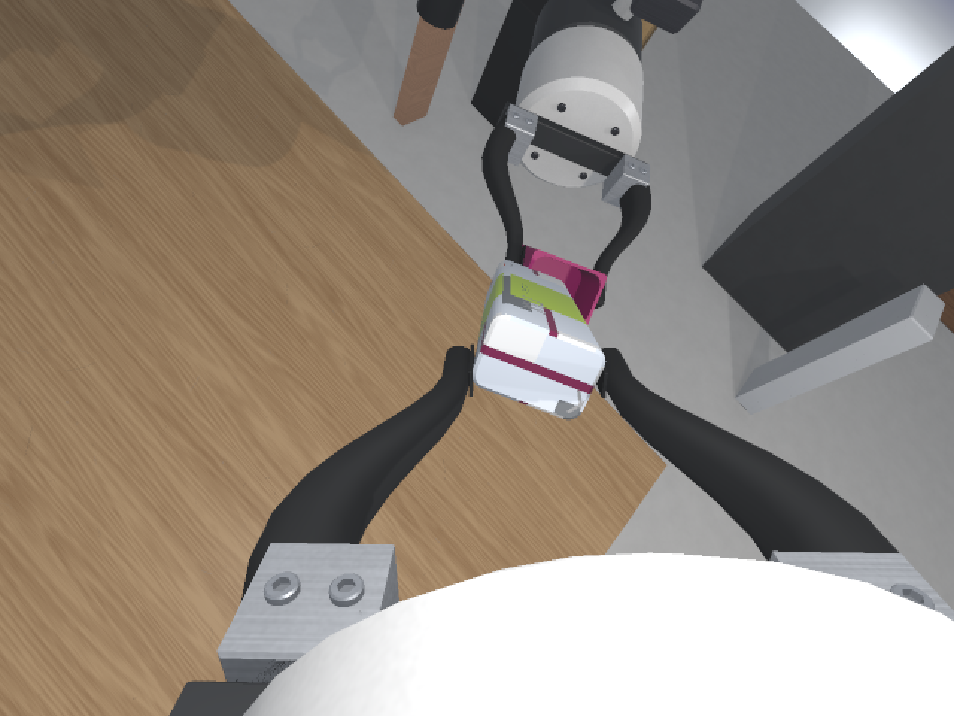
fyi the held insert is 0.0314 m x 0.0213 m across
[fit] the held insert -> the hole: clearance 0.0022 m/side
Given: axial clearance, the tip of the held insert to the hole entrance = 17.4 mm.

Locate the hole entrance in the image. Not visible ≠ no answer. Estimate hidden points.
(561, 290)

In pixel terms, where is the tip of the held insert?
(525, 292)

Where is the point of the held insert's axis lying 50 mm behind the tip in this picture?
(529, 319)

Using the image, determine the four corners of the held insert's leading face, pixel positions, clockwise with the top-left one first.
(502, 259), (564, 284), (547, 323), (486, 300)

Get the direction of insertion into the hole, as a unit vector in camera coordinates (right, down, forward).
[-0.13, -0.27, 0.95]

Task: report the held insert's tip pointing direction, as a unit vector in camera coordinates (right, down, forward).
[0.06, -0.31, 0.95]

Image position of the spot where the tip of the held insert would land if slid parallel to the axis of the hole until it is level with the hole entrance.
(517, 286)

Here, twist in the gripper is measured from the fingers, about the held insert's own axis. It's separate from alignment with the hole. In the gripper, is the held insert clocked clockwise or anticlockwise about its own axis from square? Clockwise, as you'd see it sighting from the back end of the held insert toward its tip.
Clockwise

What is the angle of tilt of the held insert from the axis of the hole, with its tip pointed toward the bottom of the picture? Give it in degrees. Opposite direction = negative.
-2

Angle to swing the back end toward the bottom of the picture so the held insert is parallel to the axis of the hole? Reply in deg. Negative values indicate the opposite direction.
-2

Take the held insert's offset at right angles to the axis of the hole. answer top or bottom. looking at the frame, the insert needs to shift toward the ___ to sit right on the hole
bottom

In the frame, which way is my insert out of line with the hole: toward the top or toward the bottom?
top

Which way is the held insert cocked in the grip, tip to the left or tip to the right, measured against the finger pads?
Right

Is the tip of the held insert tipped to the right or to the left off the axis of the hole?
Right

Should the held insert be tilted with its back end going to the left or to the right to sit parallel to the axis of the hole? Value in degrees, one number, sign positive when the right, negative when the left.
10
